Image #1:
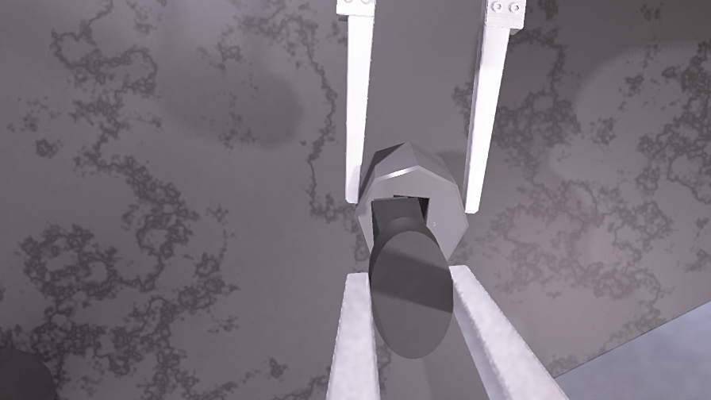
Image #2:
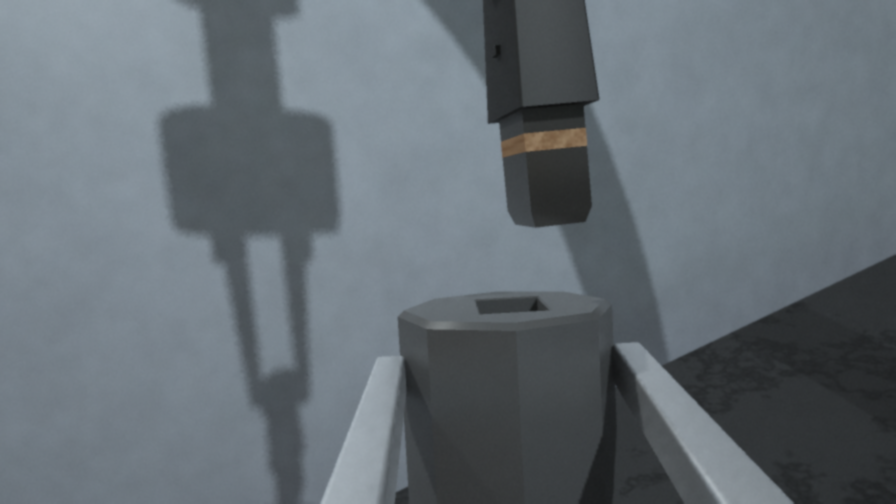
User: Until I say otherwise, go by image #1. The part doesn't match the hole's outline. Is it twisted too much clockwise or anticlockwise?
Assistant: anticlockwise
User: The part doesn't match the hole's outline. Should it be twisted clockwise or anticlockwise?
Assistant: clockwise
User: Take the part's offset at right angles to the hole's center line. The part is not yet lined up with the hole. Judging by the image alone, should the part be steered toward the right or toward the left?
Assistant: Toward the right
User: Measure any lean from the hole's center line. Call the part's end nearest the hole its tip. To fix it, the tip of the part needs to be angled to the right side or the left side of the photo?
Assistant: It needs to be angled to the right side.
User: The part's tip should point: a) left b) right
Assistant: b
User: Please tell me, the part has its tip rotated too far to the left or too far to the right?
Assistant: Too far to the left.
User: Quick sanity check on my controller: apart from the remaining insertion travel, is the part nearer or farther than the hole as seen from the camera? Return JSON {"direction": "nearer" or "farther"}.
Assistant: {"direction": "nearer"}
